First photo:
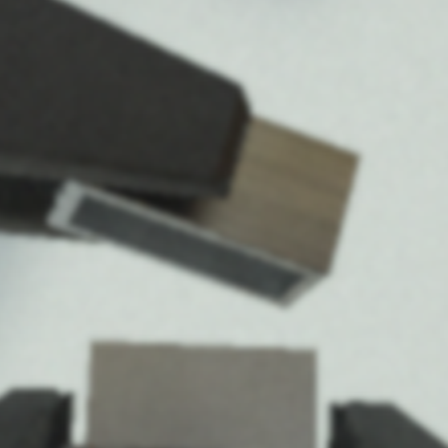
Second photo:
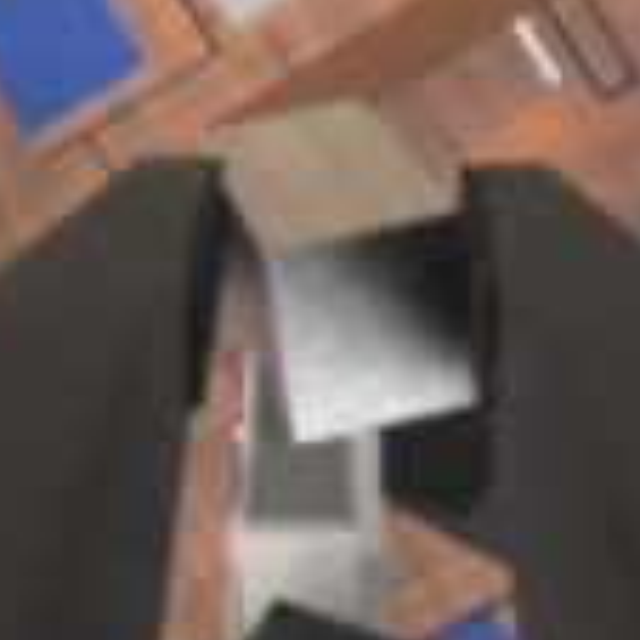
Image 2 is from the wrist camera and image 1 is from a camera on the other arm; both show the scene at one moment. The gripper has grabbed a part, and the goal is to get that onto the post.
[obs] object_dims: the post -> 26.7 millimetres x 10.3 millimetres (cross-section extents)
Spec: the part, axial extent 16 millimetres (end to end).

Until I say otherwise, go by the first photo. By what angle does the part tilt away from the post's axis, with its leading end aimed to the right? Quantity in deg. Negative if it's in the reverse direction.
-14
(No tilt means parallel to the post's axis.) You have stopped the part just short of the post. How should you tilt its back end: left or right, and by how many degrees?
Left, 14°
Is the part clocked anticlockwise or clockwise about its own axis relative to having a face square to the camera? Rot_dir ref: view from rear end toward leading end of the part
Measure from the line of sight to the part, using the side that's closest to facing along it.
Anticlockwise
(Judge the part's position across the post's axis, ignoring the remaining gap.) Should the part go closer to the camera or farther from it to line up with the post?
Farther
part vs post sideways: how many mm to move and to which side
2.6 mm, right
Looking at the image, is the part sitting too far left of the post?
Yes
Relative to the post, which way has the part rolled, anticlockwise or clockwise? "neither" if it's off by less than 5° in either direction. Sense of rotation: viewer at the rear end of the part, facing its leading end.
Anticlockwise
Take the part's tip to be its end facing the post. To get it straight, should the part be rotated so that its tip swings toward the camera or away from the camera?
Away from the camera
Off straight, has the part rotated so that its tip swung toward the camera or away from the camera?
Toward the camera
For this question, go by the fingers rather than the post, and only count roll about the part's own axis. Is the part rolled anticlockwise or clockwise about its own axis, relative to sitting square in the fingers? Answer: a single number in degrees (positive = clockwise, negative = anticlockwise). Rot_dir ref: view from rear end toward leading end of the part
-14
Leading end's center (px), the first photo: (184, 249)
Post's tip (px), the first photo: (202, 352)
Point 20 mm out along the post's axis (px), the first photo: (207, 196)
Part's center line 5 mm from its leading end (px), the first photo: (195, 212)
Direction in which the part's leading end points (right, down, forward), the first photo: [-0.29, 0.89, -0.35]
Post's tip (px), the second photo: (298, 426)
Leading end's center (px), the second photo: (344, 343)
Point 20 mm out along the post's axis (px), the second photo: (285, 248)
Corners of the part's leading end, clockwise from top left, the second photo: (224, 295), (383, 258), (488, 401), (297, 447)
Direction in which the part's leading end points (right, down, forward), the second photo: [0.16, 0.96, 0.21]
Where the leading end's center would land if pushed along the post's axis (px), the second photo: (350, 445)
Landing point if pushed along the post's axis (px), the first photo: (180, 343)
